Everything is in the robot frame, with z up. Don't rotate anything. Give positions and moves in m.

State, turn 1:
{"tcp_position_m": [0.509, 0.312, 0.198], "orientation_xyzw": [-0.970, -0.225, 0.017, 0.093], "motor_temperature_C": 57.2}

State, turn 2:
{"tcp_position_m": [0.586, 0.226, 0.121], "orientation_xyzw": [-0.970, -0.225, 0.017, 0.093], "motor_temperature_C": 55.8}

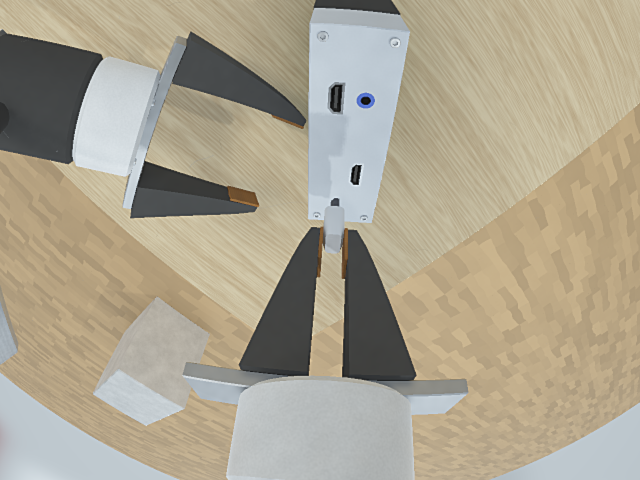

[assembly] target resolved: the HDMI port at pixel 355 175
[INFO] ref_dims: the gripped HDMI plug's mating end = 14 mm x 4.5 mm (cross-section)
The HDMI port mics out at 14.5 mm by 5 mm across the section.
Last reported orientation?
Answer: [-0.970, -0.225, 0.017, 0.093]
